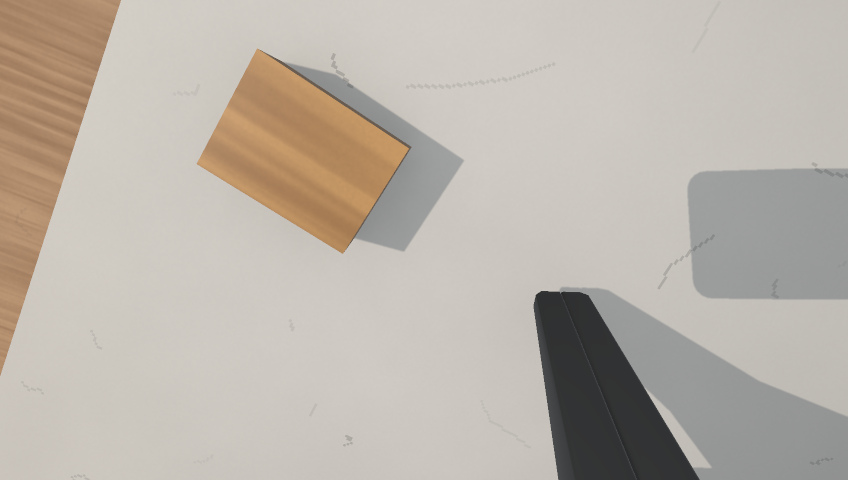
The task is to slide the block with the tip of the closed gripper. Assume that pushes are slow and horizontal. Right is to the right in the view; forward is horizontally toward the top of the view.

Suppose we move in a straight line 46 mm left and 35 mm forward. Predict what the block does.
It slides, and turns counterclockwise by about 20° (seen from above).

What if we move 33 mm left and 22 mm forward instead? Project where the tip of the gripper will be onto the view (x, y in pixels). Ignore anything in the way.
(412, 201)

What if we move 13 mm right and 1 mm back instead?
(617, 299)

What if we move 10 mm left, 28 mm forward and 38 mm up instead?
(581, 193)
